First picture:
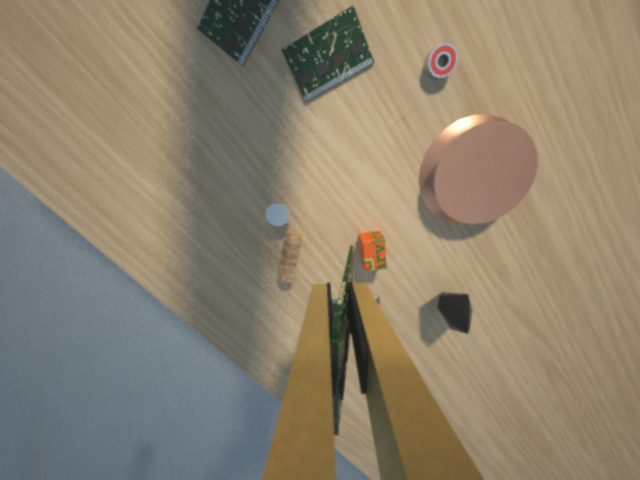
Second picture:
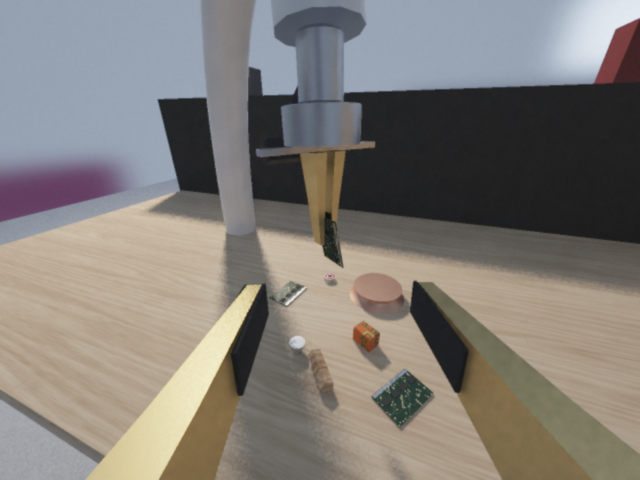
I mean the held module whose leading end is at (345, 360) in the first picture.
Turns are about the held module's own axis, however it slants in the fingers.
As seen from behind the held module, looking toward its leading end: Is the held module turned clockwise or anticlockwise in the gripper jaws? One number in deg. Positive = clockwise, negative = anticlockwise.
11
